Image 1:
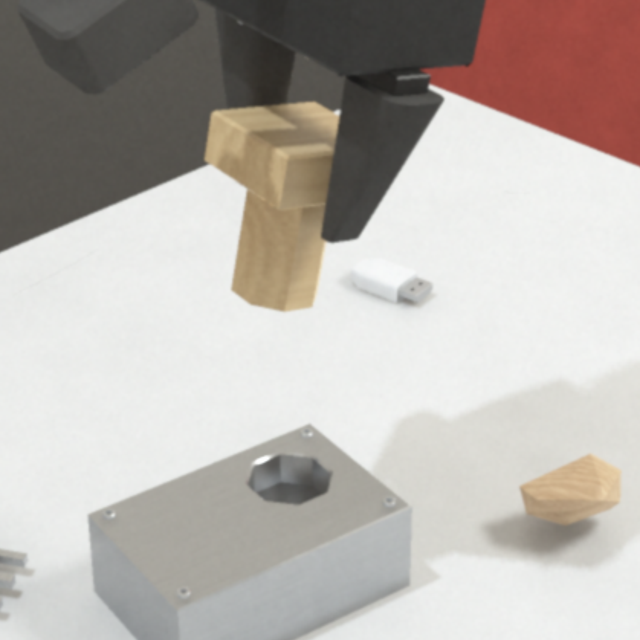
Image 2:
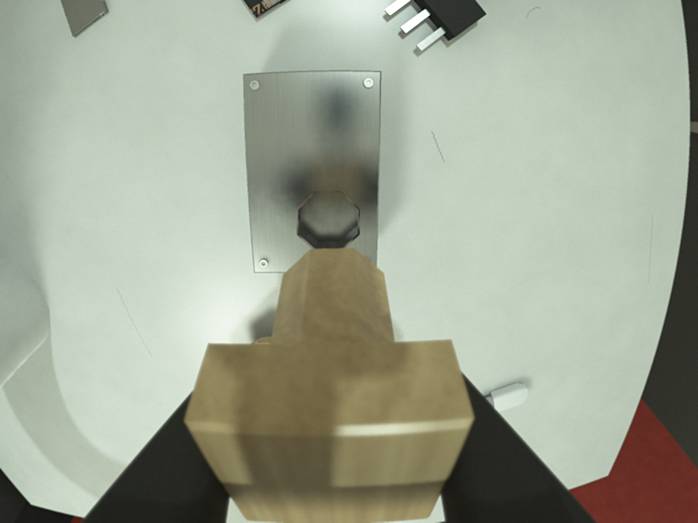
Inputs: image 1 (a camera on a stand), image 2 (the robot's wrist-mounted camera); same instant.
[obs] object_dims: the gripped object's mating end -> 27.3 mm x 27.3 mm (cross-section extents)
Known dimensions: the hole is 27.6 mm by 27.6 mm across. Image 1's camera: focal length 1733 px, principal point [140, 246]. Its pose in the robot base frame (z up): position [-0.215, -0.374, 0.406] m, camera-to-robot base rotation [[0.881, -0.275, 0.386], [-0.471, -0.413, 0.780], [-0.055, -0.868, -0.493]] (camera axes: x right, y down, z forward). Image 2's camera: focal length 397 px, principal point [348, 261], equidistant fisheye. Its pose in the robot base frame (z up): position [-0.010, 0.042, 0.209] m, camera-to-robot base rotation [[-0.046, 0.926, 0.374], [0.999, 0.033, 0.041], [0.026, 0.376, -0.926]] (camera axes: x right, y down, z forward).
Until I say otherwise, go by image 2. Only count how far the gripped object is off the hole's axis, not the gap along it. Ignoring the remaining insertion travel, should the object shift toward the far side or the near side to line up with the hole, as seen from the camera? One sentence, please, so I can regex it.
It should shift toward the far side.
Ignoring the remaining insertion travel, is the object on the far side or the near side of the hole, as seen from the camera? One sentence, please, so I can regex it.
It is on the near side.
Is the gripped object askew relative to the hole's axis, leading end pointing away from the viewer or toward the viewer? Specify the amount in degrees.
12° toward
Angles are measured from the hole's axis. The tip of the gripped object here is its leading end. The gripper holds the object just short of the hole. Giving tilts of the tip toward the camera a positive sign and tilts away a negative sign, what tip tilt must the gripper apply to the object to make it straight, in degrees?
-12°
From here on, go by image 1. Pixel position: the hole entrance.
[289, 477]
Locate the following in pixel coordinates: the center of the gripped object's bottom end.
[274, 292]
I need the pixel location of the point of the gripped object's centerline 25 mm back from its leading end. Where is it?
[286, 222]
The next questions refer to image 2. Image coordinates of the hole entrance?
[328, 222]
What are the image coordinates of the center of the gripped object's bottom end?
[333, 290]
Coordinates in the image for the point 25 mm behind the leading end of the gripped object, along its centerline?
[333, 357]
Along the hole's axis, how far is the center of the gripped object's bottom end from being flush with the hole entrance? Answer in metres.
0.075 m
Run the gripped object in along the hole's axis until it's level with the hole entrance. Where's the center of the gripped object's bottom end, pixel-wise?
[335, 217]
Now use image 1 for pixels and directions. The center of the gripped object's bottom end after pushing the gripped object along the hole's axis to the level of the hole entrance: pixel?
[277, 475]
